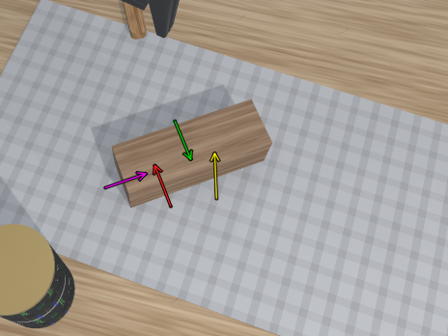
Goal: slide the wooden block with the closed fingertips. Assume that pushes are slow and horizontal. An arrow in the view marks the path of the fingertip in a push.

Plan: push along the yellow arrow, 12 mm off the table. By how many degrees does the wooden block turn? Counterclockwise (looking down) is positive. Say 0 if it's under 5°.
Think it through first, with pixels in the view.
The push goes from (216, 198) to (214, 153).
In the view, it goes mostly up.
The center of mass is at (190, 153). Projected to the push's height, it's at (190, 158).
The push's line passes right of the center of mass.
Pushing up, right of the center of mass, turns it counterclockwise.
Answer: 25
